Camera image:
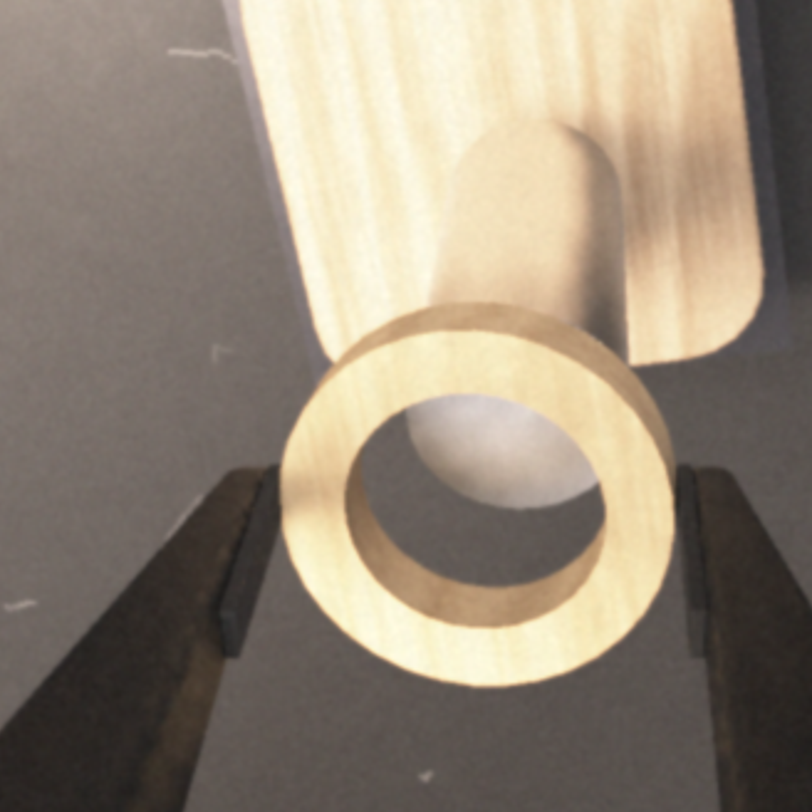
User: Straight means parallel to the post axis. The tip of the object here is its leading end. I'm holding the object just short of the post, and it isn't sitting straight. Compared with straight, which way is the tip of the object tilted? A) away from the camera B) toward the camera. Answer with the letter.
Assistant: A
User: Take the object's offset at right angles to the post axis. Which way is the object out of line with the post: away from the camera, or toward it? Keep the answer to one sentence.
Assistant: It is out of line away from the camera.
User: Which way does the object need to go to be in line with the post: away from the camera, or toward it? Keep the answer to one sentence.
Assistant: It needs to go toward the camera.
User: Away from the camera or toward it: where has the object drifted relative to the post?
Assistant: Away from it
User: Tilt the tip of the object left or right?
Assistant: Left
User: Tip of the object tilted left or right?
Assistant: Right
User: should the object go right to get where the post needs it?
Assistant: yes
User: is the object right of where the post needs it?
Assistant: no
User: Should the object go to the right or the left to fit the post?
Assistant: It should go to the right.
